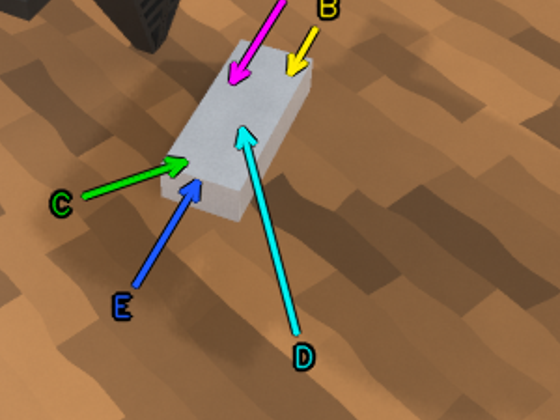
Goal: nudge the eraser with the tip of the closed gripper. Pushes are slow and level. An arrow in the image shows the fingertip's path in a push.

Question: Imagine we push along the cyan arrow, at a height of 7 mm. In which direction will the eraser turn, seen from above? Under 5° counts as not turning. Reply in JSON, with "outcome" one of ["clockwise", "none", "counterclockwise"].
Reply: {"outcome": "clockwise"}
